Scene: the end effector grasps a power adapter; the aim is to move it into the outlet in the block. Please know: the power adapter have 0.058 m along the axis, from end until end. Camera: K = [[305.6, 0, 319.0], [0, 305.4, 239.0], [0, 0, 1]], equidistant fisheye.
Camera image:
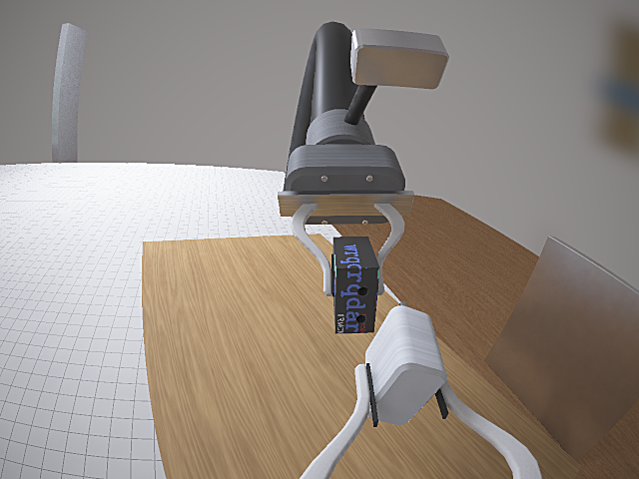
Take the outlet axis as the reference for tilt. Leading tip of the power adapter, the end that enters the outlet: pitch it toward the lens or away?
Toward the lens
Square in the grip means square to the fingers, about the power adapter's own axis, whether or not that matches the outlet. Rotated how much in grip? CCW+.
-21°
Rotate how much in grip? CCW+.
+21°
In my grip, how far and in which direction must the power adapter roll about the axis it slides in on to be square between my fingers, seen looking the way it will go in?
21° counterclockwise
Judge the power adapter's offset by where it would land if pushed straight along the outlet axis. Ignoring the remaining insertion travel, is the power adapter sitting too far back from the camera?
Yes.
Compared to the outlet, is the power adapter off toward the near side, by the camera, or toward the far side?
Toward the far side, 7 mm.
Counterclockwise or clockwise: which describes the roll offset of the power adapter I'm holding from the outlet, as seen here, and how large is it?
Clockwise, 21°.
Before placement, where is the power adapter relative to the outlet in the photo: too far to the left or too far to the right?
It's too far to the right.
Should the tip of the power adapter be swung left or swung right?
It should be swung left.
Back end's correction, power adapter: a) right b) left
a
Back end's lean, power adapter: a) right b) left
b
